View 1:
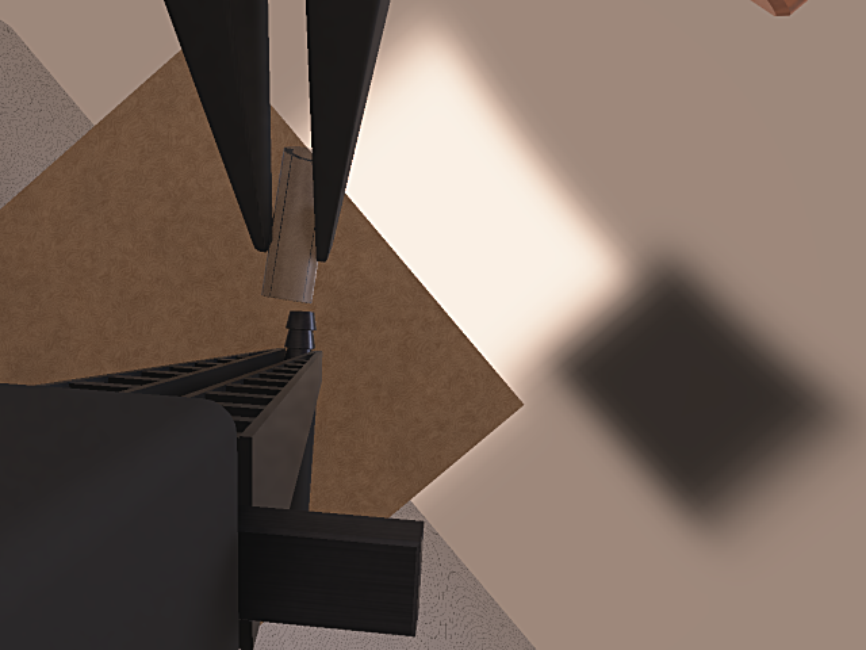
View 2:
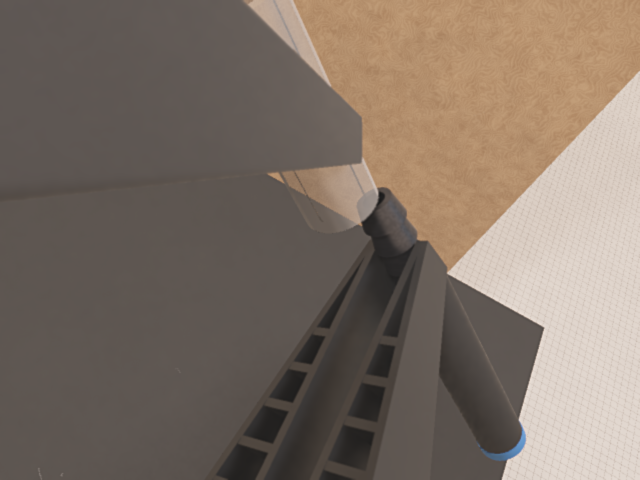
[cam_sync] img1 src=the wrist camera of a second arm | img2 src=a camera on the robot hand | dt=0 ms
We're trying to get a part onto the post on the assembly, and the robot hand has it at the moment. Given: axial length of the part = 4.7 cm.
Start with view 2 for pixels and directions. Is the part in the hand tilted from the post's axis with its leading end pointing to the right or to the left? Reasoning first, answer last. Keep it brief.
Leading end at (341, 206)
10 mm back along its center line: (323, 170)
If it were straight, that would be at (320, 169)
The difference has a component of 2.4 px to the right
At about 5.05 px/mm, that's 2.4 / 5.05 = 0.5 mm
Its rear end leans asin(0.5 / 10) = 3° that way, so its leading end points to the left
Answer: left

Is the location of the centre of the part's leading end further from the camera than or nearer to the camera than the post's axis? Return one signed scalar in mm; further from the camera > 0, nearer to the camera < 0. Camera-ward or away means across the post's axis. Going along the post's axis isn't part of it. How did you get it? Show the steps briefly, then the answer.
View 2: leading end at (341, 206), post at (373, 199)
View 1: leading end at (286, 299), post at (302, 311)
Let g be the gap along the axis, d the offset away from view 2's camera, and s the offset to the right in view 2
s ≈ -6.5 mm
In view 2 it looks 2.0 mm out along the axis: 0.84 g + 0.55 d + 0.02 s = 2.0
In view 1 it looks 3.4 mm out along the axis: 1.0 g - 0.03 d - 0.01 s = 3.4
Solving: g = 3.3 mm, d = -1.2 mm
Answer: -1.2

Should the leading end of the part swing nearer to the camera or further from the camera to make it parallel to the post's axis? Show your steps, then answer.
If it were straight, the part would be seen about 58° from end-on
It's seen about 52° from end-on
Its rear end leans 58 - 52 = 6° nearer to the camera, so its leading end points further from the camera
Answer: nearer

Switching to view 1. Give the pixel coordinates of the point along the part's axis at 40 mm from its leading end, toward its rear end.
(305, 177)

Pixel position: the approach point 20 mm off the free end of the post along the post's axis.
(306, 252)

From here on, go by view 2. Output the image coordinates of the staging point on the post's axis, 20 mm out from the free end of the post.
(333, 123)

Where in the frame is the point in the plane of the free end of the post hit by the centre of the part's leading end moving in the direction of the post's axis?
(348, 217)

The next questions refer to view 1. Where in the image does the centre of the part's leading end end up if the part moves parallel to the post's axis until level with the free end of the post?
(285, 309)
